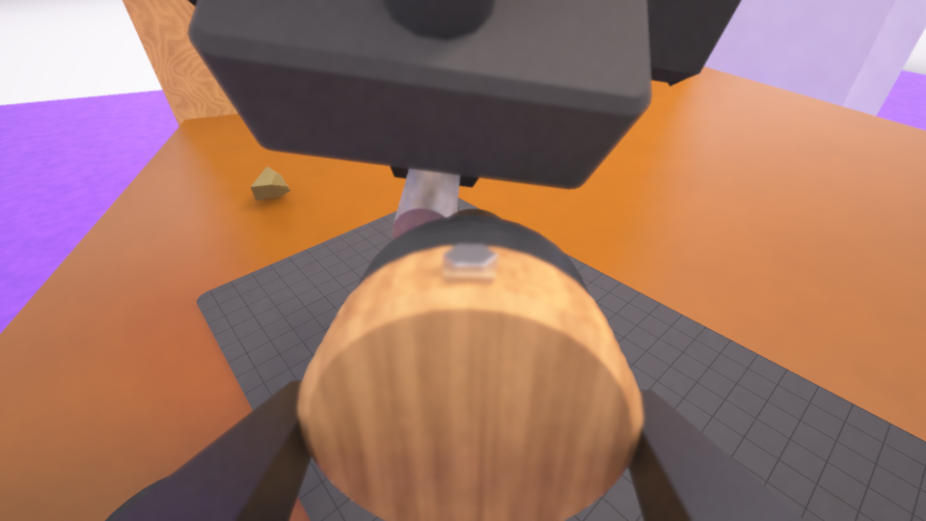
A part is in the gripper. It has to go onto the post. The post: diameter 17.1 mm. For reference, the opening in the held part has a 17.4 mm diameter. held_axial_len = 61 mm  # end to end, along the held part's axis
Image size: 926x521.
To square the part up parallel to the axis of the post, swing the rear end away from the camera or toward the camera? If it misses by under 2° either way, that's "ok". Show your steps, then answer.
If it were straight, the part would be seen about 39° from end-on
It's seen about 24° from end-on
Its rear end leans 39 - 24 = 15° toward the camera, so its leading end points away from the camera
Answer: away
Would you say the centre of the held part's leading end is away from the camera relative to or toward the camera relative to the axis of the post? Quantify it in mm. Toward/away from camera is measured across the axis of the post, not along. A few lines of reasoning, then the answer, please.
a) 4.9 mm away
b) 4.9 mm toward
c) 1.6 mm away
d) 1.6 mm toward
Leading end at (473, 247), post at (423, 234)
Gap along the axis ≈ 5.2 mm
Pushed straight on, it lands at (474, 235)
Its miss has a component of 4.8 px toward the camera
Scale that way ≈ 2.92 px/mm
Offset = 4.8 / 2.92 = 1.6 mm
Answer: d
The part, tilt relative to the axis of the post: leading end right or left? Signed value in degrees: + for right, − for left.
+2
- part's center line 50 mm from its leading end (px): (469, 381)
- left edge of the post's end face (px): (392, 231)
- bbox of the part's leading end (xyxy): [433, 208, 514, 283]
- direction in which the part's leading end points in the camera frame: [0.04, -0.44, 0.90]
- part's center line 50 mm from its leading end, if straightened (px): (468, 432)
